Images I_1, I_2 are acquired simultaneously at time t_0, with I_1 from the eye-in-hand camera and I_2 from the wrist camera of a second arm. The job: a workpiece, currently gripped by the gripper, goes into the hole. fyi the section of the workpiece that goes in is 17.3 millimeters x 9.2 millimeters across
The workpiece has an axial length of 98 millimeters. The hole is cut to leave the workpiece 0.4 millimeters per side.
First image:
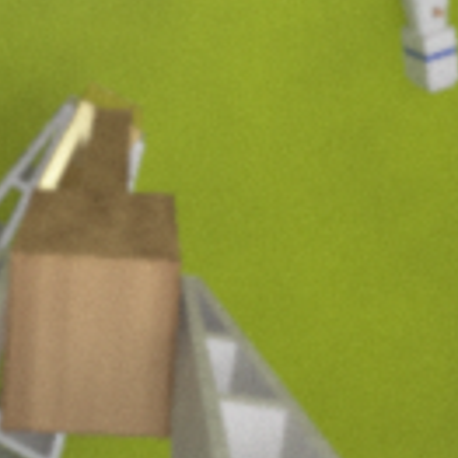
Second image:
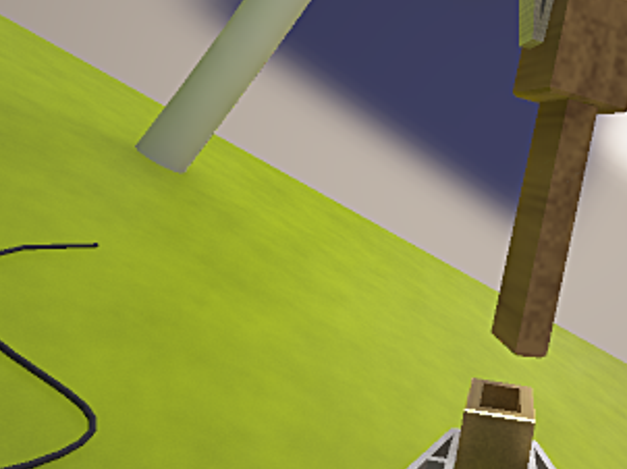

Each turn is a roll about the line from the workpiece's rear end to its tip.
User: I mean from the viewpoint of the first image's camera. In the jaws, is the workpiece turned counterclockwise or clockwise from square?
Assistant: Counterclockwise

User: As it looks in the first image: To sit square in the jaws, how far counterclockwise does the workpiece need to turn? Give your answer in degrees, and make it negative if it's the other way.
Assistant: -6

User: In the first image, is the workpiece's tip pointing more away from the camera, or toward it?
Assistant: Away

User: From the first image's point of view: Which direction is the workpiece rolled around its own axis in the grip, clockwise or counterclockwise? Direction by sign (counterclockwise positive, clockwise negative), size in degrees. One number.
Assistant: 6
